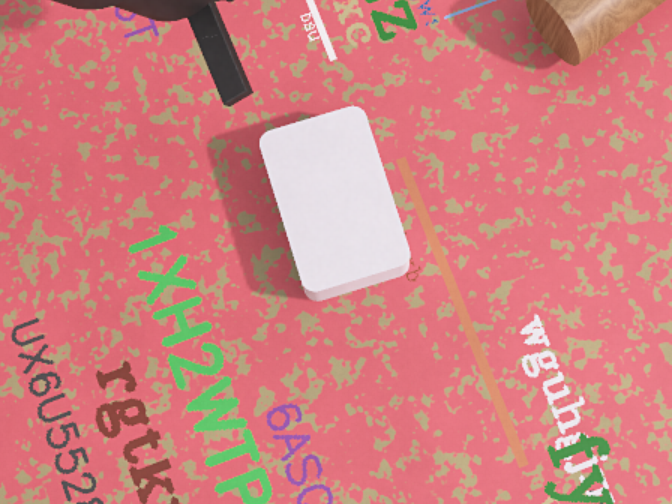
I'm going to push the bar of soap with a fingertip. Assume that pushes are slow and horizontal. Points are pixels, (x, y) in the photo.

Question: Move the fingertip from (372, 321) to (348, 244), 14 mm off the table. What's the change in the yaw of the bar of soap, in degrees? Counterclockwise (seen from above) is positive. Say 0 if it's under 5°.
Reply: 0
